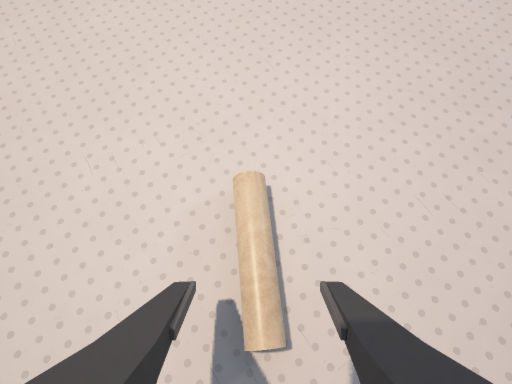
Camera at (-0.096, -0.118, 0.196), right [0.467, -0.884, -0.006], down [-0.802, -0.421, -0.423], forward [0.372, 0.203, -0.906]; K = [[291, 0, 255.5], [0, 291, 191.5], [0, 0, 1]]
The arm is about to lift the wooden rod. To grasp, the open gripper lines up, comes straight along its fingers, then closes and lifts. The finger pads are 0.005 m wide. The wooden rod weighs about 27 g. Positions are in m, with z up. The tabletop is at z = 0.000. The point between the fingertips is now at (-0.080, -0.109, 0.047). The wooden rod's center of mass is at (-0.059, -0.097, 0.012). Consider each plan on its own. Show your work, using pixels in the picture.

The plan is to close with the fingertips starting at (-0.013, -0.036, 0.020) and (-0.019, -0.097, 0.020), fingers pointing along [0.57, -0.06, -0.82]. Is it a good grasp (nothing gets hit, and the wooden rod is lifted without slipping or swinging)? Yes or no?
Open fingertips: (210, 153) and (283, 197)
Their height above the table: 0.020 m
Way in: clear.
The fingers overlap it by 0.006 m from their tips.
They meet a corner or a slope.
That's too steep for friction to hold.
Answer: No

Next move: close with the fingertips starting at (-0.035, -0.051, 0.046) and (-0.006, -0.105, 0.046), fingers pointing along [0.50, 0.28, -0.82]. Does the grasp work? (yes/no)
Open fingertips: (205, 168) and (308, 166)
Their height above the table: 0.046 m
Way in: clear.
Between the pads: nothing. They close 0.037 m to the side of it.
Answer: no

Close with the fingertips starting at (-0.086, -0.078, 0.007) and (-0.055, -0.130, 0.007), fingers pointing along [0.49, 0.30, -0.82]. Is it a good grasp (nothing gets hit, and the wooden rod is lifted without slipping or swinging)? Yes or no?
Open fingertips: (208, 278) and (305, 273)
Their height above the table: 0.007 m
Way in: clear.
The fingers overlap it by 0.022 m from their tips.
Width at the pads: 0.023 m
Once gripped, the pads press on it head-on.
Weight: about 27 g
Center of mass: (256, 253)
The pads can hold that.
Answer: Yes

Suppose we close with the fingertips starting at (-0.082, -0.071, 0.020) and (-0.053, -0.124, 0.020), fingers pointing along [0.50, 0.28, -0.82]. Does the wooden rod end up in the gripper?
Open fingertips: (199, 264) and (300, 262)
Their height above the table: 0.020 m
Way in: clear.
The fingers overlap it by 0.006 m from their tips.
They meet a corner or a slope.
That's too steep for friction to hold.
Answer: No.

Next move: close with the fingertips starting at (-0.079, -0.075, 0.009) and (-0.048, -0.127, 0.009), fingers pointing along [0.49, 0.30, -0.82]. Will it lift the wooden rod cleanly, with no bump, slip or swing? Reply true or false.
Open fingertips: (209, 266) and (305, 260)
Their height above the table: 0.009 m
Way in: clear.
The fingers overlap it by 0.019 m from their tips.
Width at the pads: 0.023 m
Once gripped, the pads press on it head-on.
Weight: about 27 g
Center of mass: (256, 253)
The pads can hold that.
Answer: true
